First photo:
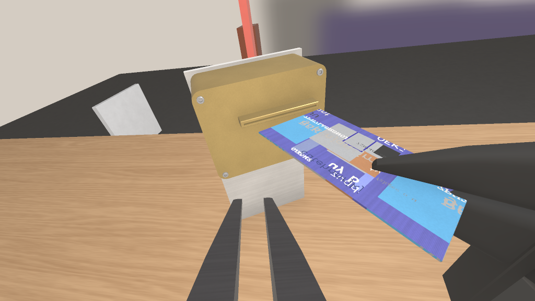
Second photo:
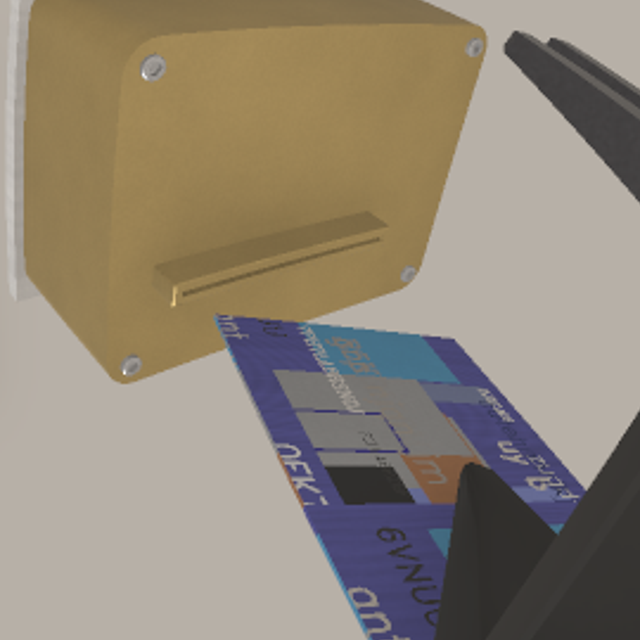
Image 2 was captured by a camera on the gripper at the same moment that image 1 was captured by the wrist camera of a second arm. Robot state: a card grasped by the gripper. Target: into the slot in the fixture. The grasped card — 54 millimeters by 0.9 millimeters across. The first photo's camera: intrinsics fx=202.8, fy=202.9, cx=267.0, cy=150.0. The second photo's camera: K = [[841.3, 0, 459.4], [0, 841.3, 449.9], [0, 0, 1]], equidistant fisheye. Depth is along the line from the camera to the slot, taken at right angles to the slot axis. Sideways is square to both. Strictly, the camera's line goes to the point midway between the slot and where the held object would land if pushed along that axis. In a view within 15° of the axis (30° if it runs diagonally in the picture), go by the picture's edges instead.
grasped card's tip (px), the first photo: (292, 119)
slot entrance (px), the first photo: (281, 114)
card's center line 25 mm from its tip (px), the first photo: (326, 138)
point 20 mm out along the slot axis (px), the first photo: (293, 127)
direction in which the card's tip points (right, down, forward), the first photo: [-0.66, -0.50, 0.57]
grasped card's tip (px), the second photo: (341, 328)
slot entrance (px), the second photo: (291, 262)
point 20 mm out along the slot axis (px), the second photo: (352, 311)
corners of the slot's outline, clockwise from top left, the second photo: (187, 290), (380, 236), (379, 241), (187, 295)
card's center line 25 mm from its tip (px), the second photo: (387, 394)
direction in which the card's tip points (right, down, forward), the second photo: [-0.44, -0.59, 0.68]
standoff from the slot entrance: 19 mm
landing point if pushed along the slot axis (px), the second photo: (286, 282)
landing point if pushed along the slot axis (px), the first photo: (281, 108)
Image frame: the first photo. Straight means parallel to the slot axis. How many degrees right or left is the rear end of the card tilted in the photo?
14° right.
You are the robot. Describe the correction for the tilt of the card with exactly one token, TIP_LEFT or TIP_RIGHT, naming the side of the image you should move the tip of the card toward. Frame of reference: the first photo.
TIP_RIGHT
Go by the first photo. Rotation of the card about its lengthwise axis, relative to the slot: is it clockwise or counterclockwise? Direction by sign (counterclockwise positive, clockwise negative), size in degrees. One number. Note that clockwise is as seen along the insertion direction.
-10
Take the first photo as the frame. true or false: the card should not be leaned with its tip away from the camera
false
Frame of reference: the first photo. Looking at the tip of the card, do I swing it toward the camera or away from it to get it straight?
Away
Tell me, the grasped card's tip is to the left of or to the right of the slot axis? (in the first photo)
right
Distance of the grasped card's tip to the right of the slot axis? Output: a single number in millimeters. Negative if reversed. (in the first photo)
3
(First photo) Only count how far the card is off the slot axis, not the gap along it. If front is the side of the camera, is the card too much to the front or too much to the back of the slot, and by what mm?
Too much to the front, 4 mm.
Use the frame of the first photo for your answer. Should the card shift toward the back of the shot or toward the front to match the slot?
Toward the back
